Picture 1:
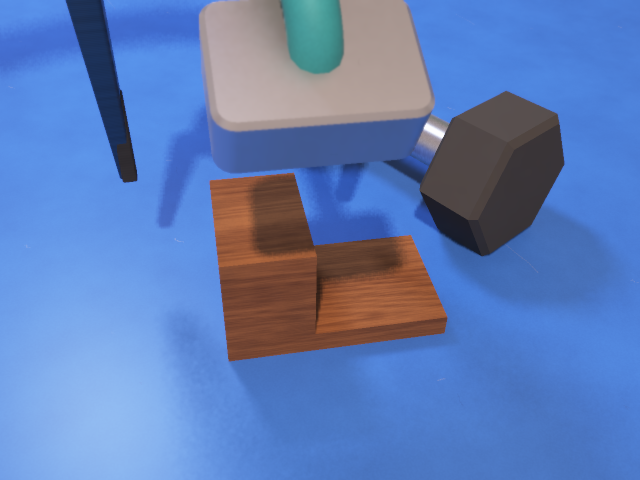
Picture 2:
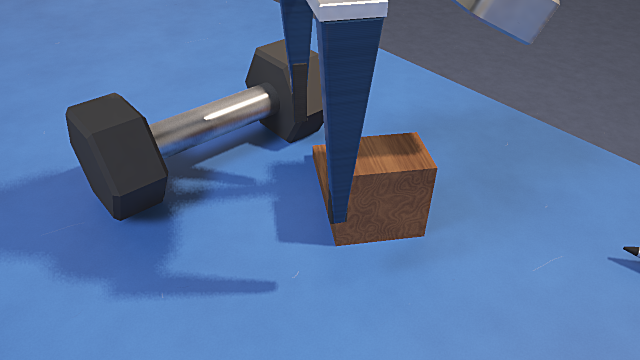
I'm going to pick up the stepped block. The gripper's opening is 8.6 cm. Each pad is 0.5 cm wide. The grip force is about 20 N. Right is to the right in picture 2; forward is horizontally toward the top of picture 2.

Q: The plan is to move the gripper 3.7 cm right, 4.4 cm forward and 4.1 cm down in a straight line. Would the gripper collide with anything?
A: Yes
